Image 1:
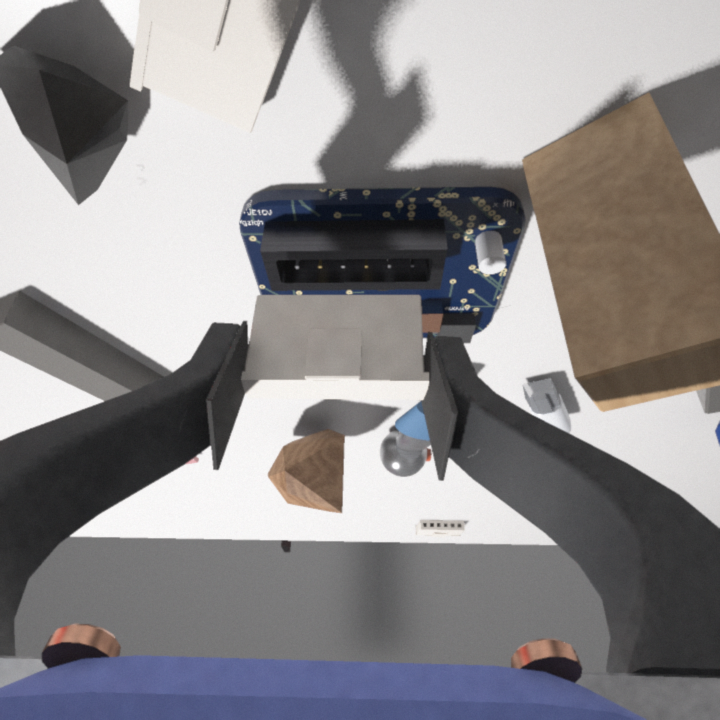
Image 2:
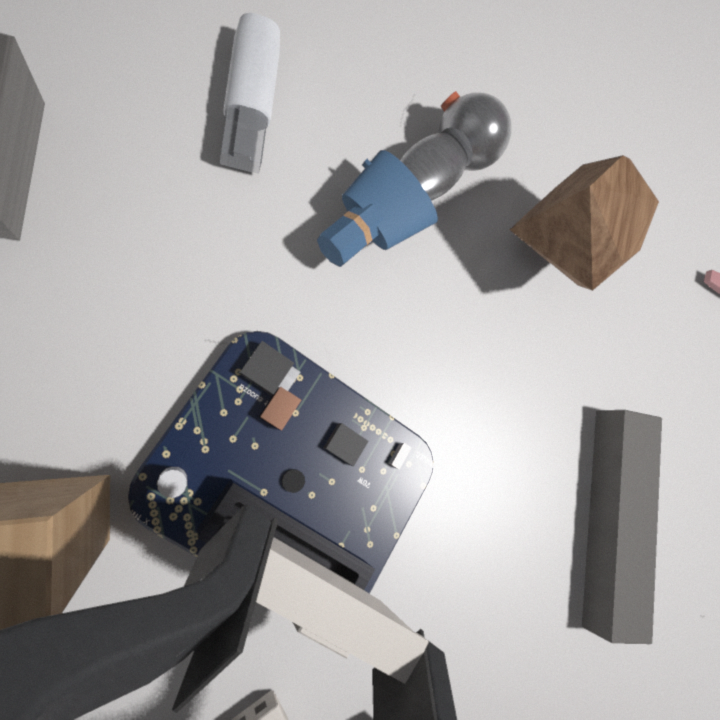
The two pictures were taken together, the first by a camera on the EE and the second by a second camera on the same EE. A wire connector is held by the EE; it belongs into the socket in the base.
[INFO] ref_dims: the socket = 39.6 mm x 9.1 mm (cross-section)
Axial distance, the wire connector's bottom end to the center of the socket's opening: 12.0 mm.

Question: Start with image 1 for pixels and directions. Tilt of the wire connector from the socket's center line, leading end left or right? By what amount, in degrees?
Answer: Right, 0.6 degrees
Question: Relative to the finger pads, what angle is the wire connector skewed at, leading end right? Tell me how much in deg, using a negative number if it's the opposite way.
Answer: -0.2
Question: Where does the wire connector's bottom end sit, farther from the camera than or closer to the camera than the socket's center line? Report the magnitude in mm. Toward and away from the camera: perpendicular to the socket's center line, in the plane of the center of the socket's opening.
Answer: Closer, 1.3 mm
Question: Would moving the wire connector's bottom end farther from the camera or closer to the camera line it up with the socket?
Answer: Farther
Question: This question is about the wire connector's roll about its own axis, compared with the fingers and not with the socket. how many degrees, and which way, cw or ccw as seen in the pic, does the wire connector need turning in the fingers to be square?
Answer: 5.7° cw
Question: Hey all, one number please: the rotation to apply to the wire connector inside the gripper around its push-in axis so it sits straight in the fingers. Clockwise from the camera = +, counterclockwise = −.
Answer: 5.7°
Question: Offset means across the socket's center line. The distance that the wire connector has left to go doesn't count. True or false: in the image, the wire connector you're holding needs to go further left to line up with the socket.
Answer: False
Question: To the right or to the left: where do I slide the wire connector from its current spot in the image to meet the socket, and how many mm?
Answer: To the right, 3.6 mm
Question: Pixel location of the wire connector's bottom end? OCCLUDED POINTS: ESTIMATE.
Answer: [339, 304]
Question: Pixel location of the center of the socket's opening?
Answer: [354, 271]
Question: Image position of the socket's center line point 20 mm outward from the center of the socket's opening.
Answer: [353, 335]
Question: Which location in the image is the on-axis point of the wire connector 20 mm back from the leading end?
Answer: [335, 377]
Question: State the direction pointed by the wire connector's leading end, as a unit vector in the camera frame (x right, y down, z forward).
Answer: [0.02, -0.86, 0.51]
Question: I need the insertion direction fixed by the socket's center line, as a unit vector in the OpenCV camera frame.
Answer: [0.01, -0.86, 0.51]
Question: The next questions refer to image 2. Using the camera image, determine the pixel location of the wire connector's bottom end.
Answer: [309, 580]
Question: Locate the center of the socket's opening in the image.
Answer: [291, 554]
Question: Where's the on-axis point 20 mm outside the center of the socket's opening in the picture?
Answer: [308, 577]
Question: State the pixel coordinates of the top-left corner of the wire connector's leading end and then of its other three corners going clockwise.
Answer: [251, 523], [382, 601], [365, 634], [229, 557]
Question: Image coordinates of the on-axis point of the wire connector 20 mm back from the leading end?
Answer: [333, 611]
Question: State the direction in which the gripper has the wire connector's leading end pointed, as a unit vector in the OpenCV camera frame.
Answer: [-0.34, 0.11, 0.94]
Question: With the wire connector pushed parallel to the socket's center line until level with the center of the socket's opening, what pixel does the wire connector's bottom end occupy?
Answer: [299, 566]
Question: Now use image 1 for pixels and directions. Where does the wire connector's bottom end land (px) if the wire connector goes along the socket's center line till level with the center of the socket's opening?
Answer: [340, 267]
